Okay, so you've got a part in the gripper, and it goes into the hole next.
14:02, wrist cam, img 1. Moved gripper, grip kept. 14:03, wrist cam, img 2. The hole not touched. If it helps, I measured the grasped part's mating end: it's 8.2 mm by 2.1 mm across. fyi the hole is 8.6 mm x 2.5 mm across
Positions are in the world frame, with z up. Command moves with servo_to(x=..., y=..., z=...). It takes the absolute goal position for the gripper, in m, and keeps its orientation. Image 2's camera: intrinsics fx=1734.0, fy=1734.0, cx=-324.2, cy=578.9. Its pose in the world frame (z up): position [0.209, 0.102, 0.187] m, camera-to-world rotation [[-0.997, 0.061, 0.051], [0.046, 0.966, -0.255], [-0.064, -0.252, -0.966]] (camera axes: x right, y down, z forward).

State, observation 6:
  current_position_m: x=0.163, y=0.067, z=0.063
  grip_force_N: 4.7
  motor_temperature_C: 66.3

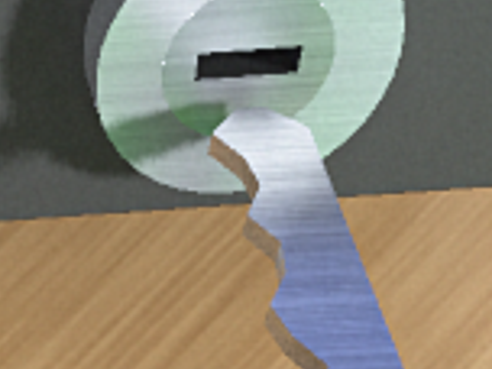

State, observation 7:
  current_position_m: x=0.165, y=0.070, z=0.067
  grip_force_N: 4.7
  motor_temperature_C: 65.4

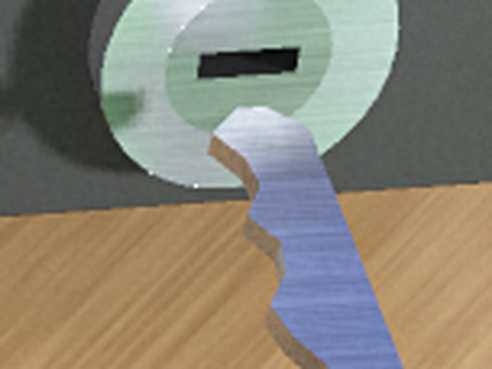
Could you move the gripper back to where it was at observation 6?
servo_to(x=0.163, y=0.067, z=0.063)
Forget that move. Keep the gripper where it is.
servo_to(x=0.165, y=0.070, z=0.067)
